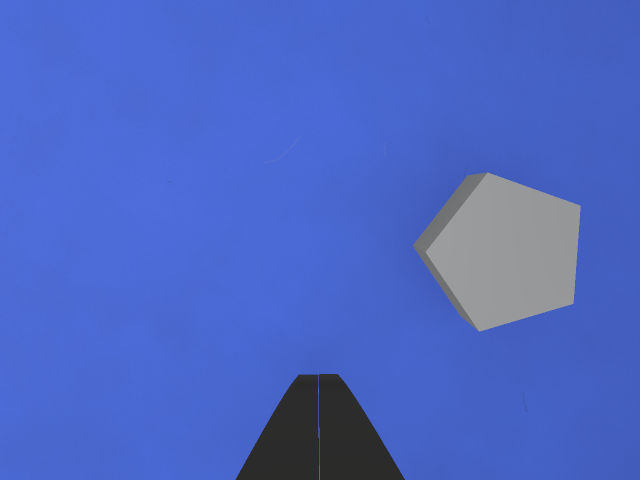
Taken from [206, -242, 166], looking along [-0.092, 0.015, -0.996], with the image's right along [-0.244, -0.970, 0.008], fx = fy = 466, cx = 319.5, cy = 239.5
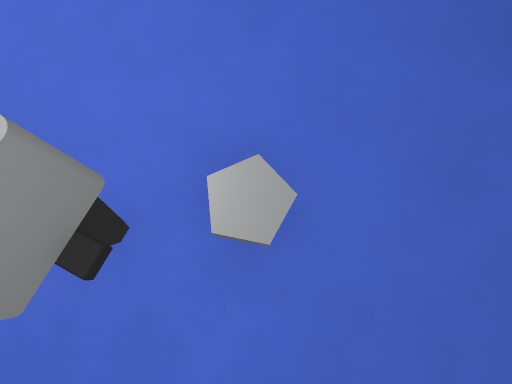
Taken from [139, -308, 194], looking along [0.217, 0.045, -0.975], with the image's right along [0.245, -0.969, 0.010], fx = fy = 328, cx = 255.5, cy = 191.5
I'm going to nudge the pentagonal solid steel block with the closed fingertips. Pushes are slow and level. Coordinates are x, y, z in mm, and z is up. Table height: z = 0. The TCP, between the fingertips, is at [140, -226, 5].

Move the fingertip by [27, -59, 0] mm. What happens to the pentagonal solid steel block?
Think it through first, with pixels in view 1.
The push goes from [318, 385] to [463, 272].
In view 1, it goes mostly right.
The center of mass is at [497, 250]. Projected to the push's height, it's at [491, 248].
The push's line passes through the center of mass.
Pushing right, through the center of mass, slides it with almost no turn.
Answer: It slides along with almost no turn.

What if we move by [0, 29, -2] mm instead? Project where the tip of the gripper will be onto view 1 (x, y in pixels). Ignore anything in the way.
[240, 401]
